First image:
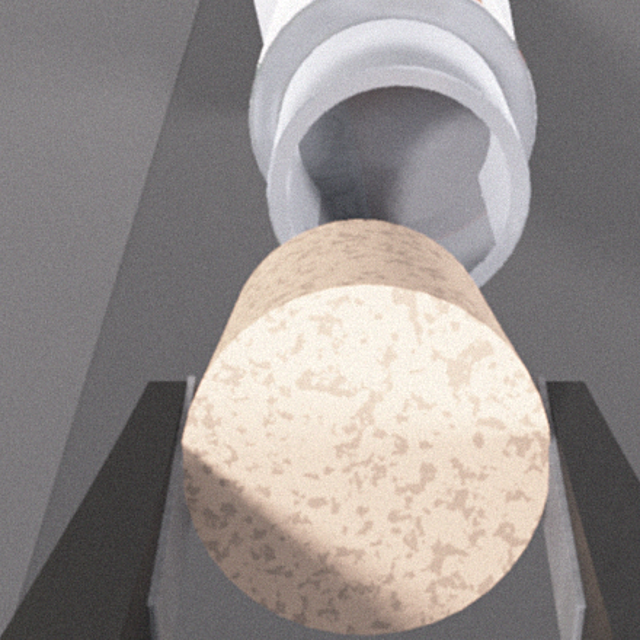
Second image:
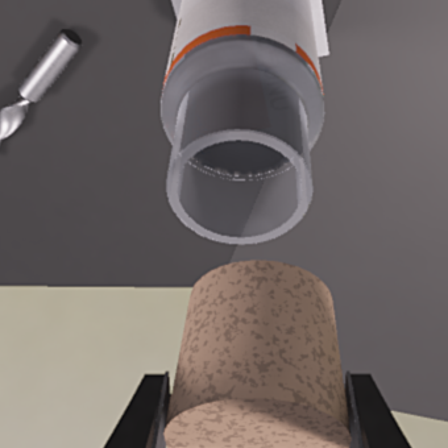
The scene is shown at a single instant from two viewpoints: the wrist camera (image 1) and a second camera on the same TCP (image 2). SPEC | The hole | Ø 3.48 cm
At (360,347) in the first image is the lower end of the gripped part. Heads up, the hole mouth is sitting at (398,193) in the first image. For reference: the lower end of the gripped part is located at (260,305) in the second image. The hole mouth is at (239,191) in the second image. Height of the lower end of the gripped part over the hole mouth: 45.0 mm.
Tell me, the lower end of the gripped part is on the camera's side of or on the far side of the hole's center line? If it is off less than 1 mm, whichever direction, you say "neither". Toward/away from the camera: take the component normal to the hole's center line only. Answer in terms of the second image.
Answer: Camera's side
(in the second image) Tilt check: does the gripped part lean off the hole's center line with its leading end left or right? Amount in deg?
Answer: Right, 1.1 deg
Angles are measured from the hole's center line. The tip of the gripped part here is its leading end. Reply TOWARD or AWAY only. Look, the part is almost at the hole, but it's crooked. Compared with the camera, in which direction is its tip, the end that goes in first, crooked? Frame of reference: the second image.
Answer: TOWARD
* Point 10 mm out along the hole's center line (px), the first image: (400,217)
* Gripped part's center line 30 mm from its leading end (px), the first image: (366,454)
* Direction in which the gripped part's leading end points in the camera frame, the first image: [-0.02, -0.15, 0.99]
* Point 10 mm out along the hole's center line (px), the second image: (238,215)
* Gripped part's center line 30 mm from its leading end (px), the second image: (257,432)
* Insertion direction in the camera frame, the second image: [0.00, -0.65, 0.76]
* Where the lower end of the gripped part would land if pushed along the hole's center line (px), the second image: (260,181)
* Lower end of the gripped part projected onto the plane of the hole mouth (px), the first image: (360,215)
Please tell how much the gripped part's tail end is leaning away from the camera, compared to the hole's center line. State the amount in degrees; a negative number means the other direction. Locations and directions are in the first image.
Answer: -6.5
